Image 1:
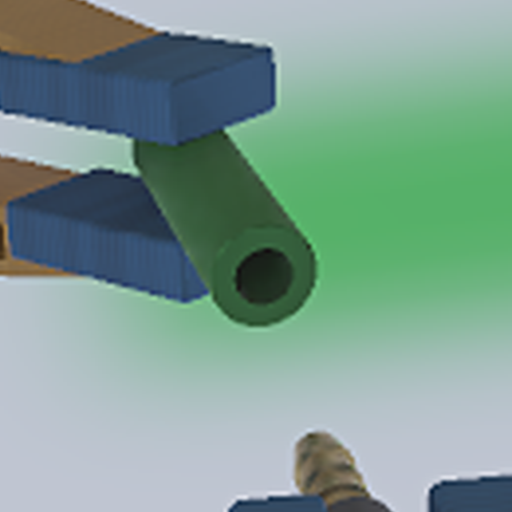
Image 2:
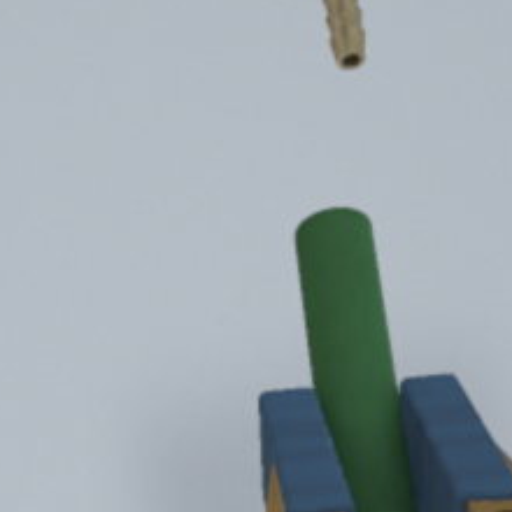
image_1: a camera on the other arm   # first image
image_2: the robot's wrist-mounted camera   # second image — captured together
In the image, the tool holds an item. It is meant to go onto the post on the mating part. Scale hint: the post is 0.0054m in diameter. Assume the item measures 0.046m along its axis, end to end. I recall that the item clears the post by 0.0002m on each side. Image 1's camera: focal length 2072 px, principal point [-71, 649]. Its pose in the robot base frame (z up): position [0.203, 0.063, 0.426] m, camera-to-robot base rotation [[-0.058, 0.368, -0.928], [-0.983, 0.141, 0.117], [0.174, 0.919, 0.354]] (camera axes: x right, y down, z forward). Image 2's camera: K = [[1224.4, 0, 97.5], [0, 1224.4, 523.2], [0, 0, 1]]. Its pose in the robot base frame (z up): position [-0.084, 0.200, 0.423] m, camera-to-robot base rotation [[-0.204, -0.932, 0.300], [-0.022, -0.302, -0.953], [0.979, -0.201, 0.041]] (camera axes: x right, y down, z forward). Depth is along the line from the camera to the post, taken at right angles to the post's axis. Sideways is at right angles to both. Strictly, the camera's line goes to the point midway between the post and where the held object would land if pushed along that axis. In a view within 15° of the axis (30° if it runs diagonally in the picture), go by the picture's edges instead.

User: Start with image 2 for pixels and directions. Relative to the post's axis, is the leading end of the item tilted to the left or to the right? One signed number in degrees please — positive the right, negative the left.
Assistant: 0

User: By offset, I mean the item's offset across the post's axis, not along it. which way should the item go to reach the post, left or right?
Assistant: right

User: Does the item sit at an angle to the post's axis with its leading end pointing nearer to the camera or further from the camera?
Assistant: further

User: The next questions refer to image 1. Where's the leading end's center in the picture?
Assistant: [264, 277]

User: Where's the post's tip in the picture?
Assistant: [317, 453]

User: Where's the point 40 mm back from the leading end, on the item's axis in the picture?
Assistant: [185, 158]

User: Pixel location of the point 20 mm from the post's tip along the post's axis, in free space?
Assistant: [281, 369]

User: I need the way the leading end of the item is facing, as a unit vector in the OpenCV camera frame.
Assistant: [0.09, 0.50, -0.86]

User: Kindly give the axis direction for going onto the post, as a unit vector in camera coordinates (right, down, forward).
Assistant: [0.01, 0.49, -0.87]

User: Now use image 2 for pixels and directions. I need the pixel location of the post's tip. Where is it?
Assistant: [351, 60]

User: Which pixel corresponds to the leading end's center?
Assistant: [332, 230]

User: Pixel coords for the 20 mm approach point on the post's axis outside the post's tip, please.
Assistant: [370, 174]

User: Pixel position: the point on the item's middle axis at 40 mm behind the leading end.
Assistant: [369, 489]

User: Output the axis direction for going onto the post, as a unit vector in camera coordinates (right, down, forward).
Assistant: [-0.06, -0.94, 0.34]

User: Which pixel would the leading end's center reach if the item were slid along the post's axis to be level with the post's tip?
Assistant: [307, 64]

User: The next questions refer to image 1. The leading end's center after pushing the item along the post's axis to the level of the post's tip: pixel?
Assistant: [313, 385]

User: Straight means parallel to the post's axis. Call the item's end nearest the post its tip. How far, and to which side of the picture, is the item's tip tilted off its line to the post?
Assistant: 4° to the right
